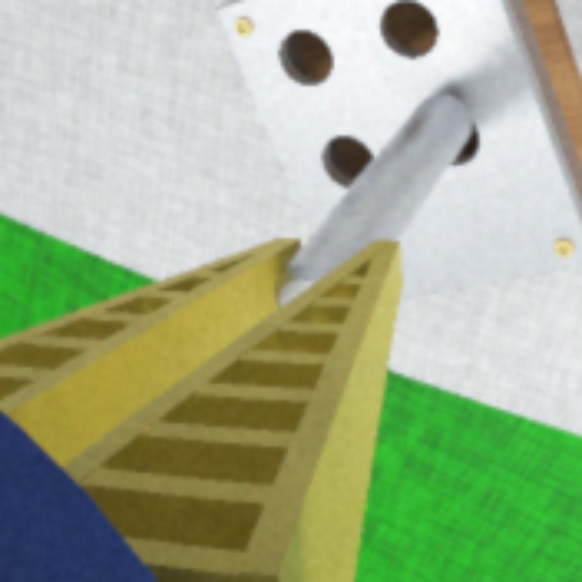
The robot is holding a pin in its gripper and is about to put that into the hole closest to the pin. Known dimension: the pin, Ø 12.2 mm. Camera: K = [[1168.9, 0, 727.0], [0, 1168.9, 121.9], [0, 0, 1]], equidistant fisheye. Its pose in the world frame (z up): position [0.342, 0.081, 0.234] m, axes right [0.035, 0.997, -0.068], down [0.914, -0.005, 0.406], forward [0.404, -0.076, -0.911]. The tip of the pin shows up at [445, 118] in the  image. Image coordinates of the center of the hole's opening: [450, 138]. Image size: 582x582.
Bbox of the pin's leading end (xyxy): [424, 98, 466, 139]
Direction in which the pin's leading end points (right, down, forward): [0.07, -0.38, 0.92]
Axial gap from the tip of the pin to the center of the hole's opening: 2 mm
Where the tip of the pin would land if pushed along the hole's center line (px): [448, 114]
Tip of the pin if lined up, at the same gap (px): [447, 142]
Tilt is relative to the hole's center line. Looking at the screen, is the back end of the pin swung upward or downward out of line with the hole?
upward
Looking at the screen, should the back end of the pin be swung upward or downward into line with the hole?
downward
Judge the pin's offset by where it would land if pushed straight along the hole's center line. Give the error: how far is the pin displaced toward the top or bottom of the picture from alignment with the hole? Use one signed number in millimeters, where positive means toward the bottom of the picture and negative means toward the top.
-5 mm
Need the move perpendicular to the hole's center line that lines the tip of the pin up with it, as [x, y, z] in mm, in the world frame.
[5.3, -0.3, 0.0]
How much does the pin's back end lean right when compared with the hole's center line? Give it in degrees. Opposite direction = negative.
0.0
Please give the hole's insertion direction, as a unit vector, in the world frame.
[0.00, 0.00, -1.00]
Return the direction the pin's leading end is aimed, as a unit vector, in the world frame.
[0.03, 0.00, -1.00]
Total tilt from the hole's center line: 1.9°
